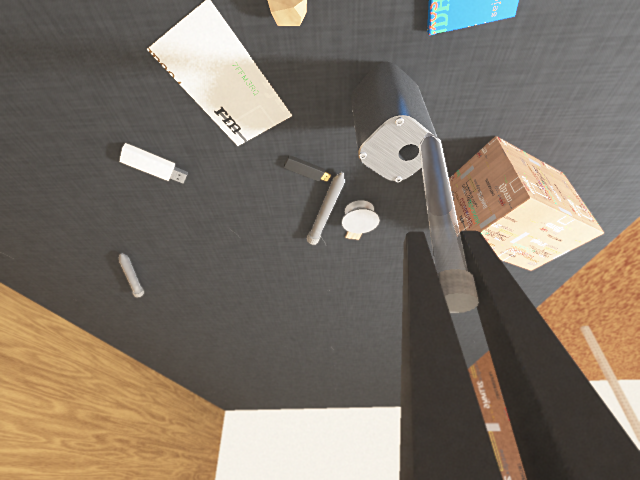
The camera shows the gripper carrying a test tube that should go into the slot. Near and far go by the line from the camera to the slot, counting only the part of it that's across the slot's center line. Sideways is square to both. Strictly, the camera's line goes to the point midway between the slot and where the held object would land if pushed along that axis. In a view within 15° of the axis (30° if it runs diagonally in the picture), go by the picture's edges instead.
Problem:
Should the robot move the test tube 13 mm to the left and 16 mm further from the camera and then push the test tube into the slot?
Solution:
No. Tilt the test tube's rear end 5° to the right and 6° further from the camera, pivoting on its leading end. Then make that move, and slide it straight in.
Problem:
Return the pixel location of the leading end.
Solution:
[428, 134]
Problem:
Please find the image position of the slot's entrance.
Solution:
[408, 152]
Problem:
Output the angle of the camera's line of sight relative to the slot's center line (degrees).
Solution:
41
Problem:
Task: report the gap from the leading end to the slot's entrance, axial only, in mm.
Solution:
11
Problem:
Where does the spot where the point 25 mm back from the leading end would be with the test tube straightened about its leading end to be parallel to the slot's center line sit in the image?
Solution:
[439, 165]
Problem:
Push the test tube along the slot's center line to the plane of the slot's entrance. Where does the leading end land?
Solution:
[424, 122]
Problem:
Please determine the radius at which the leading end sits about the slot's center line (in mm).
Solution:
21
